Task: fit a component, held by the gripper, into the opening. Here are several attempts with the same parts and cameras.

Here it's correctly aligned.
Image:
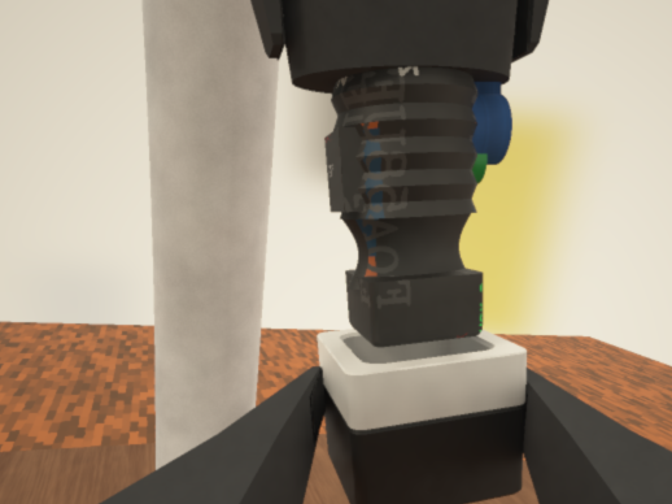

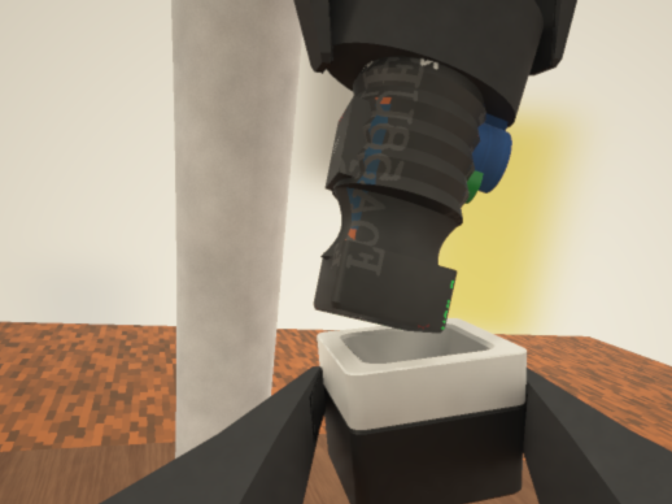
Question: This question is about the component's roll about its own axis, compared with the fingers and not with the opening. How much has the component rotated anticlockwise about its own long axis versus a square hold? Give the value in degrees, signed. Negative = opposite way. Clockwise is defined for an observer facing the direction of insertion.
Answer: 2
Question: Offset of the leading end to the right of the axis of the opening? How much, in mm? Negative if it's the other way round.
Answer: -10.3
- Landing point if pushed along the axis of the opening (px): [375, 345]

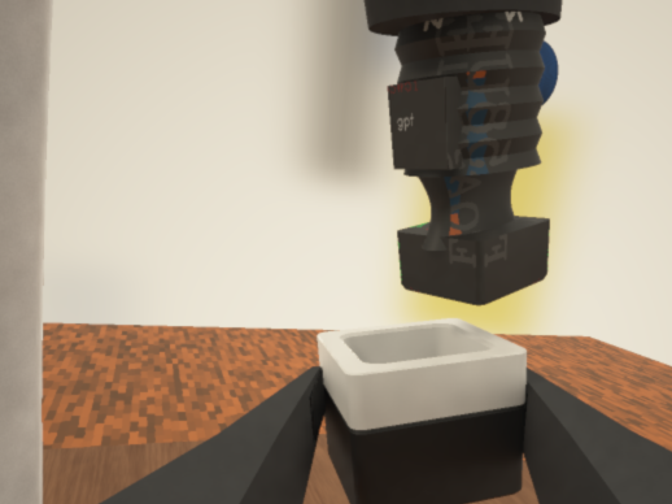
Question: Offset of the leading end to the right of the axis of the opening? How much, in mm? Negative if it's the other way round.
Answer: 17.3
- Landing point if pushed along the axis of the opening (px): [473, 333]

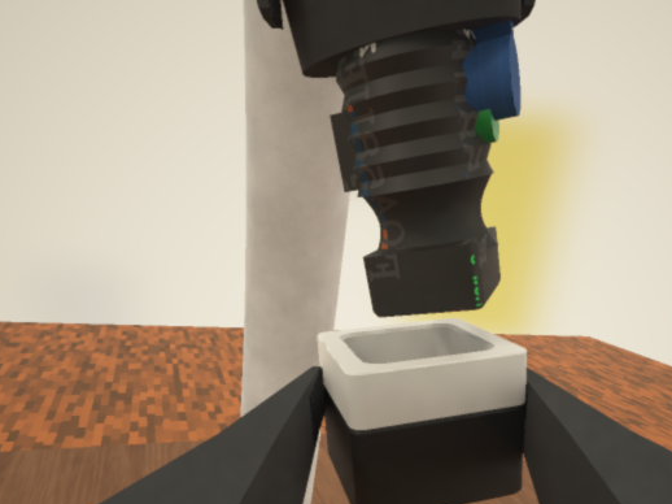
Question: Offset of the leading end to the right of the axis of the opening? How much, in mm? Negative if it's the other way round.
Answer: 8.0
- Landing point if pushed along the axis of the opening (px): [440, 336]

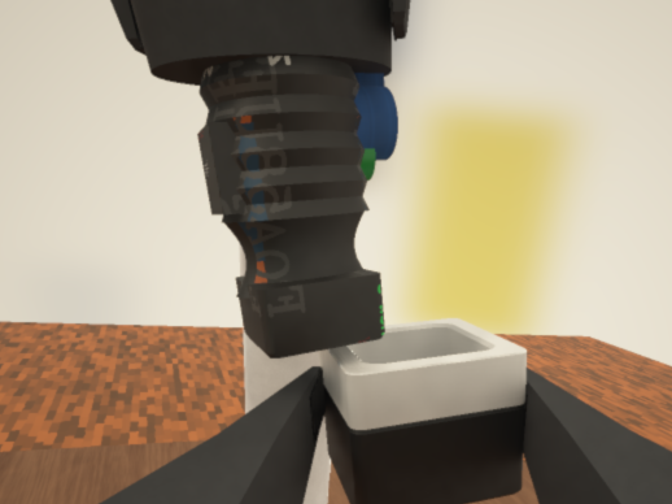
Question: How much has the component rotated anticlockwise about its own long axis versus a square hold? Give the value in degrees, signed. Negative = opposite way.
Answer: 28
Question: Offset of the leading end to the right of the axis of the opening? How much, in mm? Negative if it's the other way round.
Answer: -27.0
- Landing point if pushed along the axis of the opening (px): [314, 353]

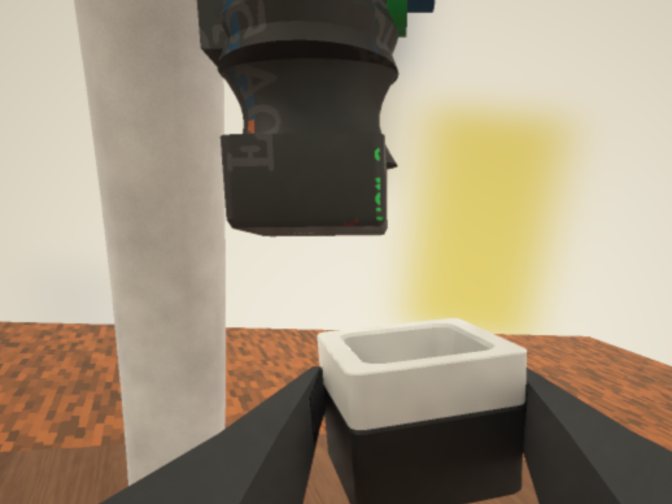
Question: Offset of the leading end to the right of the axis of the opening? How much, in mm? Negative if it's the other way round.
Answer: -21.8
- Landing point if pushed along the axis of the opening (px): [328, 373]

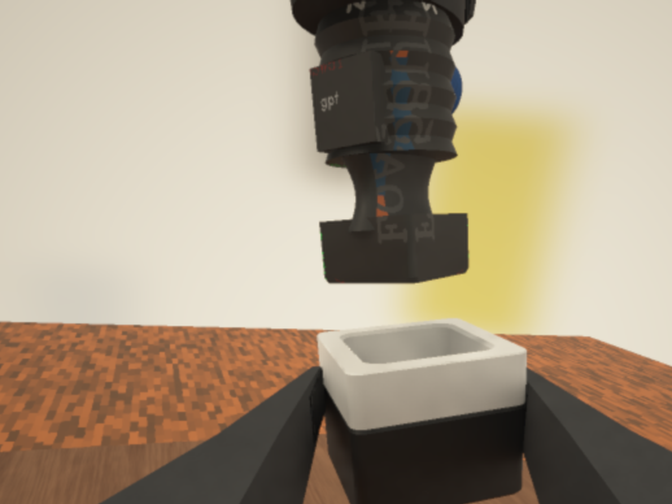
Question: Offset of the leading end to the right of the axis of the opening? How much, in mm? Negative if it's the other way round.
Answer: -3.3
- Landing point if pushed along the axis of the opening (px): [400, 337]

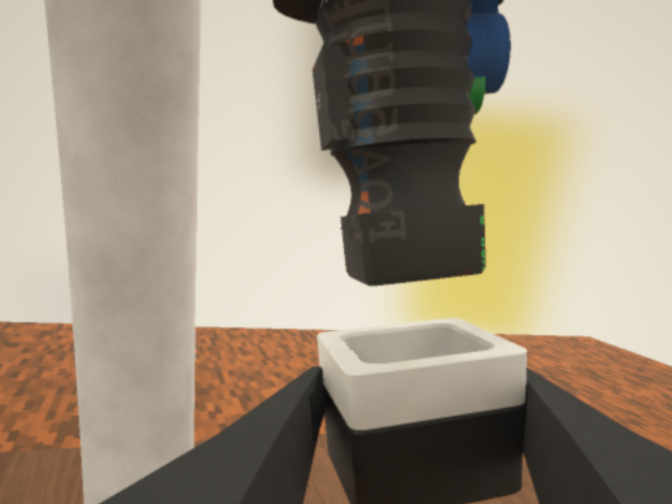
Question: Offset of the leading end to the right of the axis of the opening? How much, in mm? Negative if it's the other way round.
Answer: 0.4
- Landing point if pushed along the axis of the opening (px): [414, 344]
